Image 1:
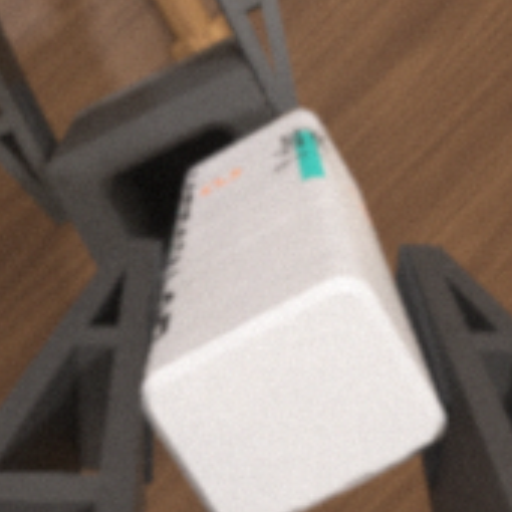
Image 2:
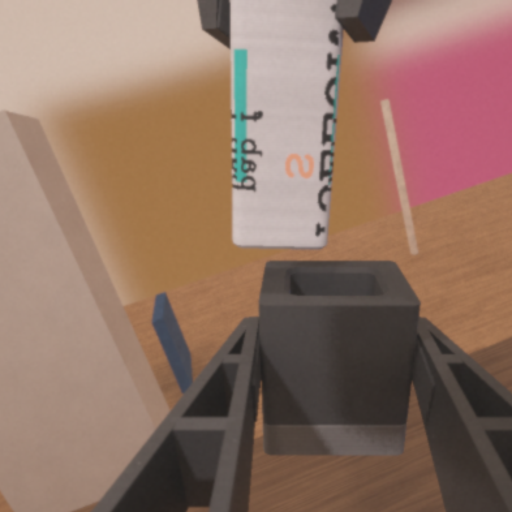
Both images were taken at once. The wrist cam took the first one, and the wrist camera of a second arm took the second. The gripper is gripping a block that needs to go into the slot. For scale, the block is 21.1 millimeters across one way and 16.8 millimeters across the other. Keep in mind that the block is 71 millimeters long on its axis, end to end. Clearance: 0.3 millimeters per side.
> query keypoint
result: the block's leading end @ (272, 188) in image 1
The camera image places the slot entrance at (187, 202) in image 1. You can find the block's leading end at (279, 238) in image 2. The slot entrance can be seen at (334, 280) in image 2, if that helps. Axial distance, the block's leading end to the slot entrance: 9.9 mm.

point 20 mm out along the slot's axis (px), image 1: (186, 243)
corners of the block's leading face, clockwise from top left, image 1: (188, 177), (305, 110), (356, 199), (241, 262)
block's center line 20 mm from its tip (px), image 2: (282, 150)
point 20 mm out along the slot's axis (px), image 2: (337, 196)
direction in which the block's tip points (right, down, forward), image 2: [-0.04, 0.91, 0.41]
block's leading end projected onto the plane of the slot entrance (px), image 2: (279, 278)
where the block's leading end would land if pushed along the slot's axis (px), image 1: (267, 171)
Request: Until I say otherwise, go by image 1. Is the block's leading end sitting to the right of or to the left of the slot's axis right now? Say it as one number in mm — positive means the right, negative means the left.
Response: 13
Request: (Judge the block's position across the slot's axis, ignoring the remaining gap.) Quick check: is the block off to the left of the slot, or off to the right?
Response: It's off to the right.
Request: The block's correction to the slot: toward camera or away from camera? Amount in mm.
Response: Away from camera, 3 mm.
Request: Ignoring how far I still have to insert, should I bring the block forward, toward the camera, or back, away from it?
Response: I should bring it back.
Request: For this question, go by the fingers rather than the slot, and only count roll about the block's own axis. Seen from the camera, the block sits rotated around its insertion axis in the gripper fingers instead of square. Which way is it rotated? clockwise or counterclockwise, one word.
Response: counterclockwise
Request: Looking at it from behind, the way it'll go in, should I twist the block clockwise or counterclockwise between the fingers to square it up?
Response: clockwise
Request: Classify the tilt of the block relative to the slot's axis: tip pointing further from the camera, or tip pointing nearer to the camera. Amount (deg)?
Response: further, 0.5°
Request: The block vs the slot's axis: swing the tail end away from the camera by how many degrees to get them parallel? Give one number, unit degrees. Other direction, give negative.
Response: 0.5
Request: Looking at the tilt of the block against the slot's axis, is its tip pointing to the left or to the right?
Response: right
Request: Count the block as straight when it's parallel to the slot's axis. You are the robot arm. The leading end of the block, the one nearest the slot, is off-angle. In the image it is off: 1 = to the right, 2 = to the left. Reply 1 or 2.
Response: 1
